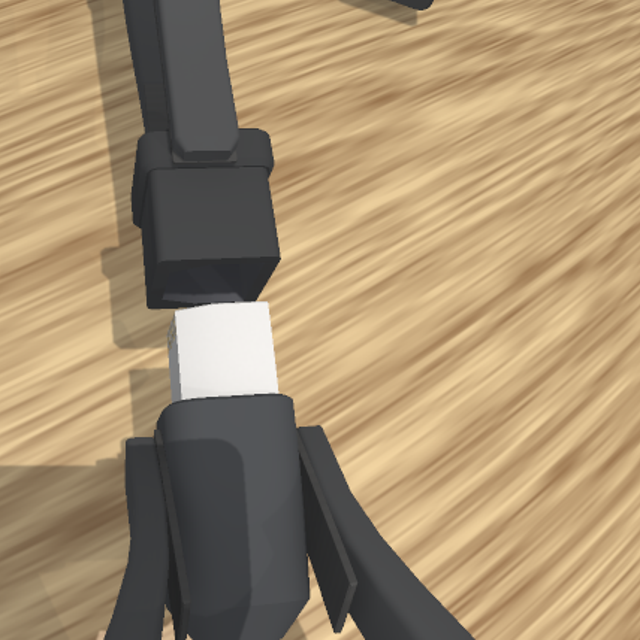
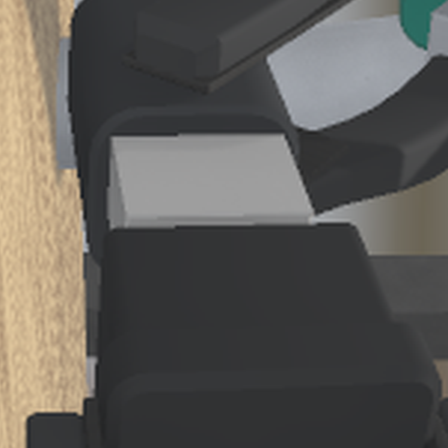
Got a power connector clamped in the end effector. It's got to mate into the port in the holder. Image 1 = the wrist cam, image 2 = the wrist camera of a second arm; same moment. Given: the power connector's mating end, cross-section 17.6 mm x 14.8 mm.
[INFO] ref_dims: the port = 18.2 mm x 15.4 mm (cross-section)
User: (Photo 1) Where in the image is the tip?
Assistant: (213, 320)
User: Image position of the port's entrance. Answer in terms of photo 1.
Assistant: (210, 284)
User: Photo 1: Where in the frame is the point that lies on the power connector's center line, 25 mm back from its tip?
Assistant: (226, 467)
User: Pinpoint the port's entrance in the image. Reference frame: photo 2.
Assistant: (224, 319)
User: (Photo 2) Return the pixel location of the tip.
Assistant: (214, 280)
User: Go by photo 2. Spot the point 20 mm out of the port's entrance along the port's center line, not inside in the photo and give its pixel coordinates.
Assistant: (195, 206)
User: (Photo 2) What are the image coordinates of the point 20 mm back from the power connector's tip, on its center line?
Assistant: (187, 175)
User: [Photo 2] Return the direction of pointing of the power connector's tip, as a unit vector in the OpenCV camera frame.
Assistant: [0.00, 0.38, -0.93]
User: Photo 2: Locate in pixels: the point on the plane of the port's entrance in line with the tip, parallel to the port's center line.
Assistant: (224, 319)
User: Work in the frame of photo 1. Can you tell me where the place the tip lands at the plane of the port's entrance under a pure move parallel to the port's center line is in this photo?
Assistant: (210, 284)
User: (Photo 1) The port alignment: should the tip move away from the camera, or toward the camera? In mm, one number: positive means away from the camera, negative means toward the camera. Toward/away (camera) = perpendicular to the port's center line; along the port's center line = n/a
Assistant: 0
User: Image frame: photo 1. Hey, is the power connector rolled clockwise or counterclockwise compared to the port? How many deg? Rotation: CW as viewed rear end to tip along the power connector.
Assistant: 0°
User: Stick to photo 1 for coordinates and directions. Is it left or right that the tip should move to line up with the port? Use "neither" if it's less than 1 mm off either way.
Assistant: neither
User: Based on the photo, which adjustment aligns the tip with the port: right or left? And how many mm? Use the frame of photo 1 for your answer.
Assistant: 0 mm
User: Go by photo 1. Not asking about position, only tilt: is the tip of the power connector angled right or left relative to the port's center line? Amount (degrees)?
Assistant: 0°
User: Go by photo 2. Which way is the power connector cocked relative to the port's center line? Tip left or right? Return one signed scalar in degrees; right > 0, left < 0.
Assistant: 0
